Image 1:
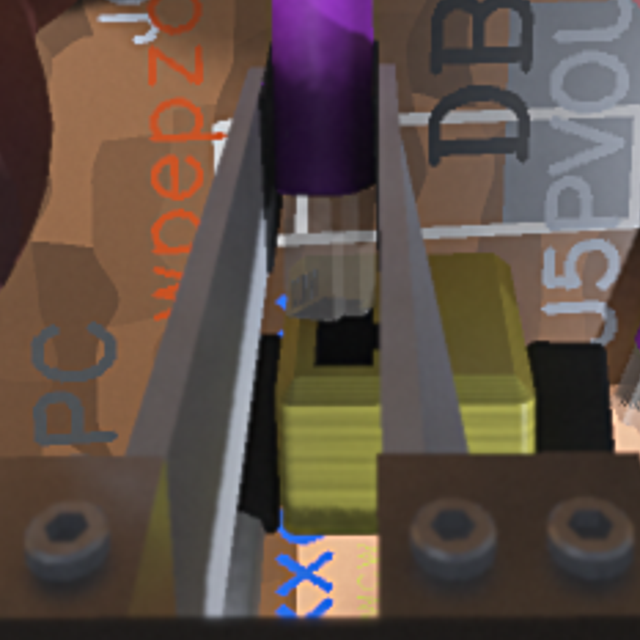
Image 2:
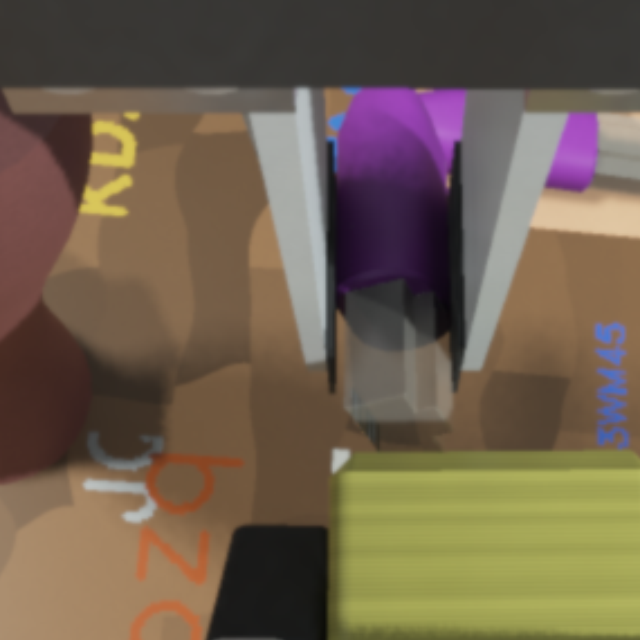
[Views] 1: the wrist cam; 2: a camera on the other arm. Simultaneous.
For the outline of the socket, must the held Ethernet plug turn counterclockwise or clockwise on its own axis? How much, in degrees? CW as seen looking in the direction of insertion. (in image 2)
counterclockwise, 22°
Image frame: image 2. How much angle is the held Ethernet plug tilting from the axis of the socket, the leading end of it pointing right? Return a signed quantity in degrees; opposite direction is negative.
0
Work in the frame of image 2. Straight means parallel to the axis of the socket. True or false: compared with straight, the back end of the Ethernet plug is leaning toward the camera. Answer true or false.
false
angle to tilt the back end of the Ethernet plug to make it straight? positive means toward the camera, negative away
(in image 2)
+19°
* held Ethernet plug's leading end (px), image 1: (328, 308)
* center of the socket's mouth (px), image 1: (344, 336)
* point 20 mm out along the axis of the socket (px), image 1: (339, 193)
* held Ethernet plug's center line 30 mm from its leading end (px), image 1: (323, 70)
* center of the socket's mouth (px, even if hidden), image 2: (414, 470)
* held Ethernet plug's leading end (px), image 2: (395, 431)
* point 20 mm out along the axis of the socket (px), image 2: (412, 283)
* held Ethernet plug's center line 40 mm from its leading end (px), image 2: (391, 146)
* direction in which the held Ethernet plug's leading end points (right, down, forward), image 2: [0.03, 0.74, -0.67]
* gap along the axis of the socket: 0.40 cm
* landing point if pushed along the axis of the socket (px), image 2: (395, 470)
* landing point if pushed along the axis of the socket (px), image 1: (329, 336)
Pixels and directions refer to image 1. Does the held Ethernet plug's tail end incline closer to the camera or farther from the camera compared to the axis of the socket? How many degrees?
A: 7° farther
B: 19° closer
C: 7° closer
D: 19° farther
D
